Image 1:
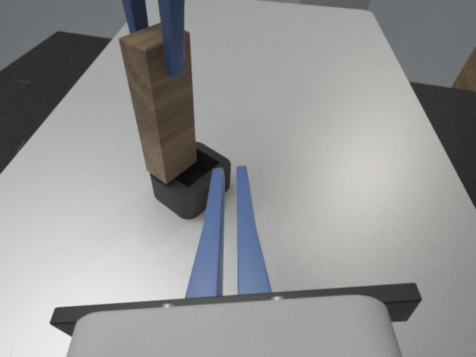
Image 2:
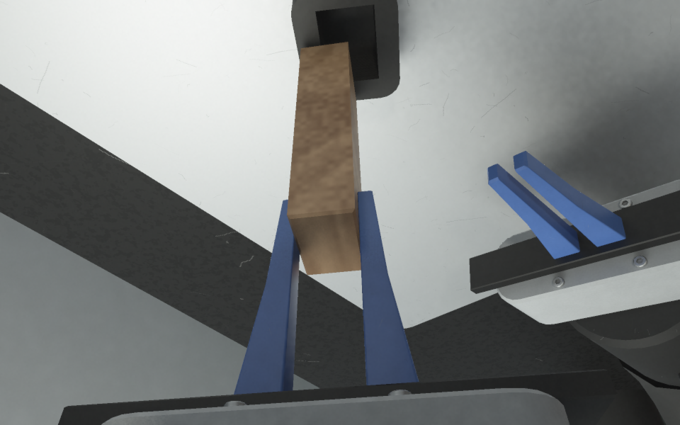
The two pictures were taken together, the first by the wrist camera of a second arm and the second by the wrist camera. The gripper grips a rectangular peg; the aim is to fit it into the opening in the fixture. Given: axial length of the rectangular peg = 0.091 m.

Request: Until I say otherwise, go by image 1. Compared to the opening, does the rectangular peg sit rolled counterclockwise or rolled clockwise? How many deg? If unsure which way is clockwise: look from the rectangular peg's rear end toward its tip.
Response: counterclockwise, 1.6 deg
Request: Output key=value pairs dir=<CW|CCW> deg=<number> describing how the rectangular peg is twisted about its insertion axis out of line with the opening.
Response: dir=CCW deg=1.6
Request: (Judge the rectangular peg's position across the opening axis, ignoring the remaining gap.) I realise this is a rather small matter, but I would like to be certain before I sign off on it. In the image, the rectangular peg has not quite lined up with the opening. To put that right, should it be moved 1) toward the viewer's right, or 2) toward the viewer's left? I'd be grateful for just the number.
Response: 1
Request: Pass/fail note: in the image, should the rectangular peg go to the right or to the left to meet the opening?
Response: To the right
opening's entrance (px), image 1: [193, 167]
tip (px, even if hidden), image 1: [172, 166]
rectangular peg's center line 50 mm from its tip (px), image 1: [164, 105]
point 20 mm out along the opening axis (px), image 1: [191, 145]
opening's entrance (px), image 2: [348, 46]
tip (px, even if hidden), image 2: [329, 75]
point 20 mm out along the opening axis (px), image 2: [350, 73]
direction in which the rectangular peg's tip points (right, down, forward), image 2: [-0.01, -0.74, 0.67]
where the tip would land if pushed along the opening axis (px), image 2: [329, 72]
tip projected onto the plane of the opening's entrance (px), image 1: [172, 168]
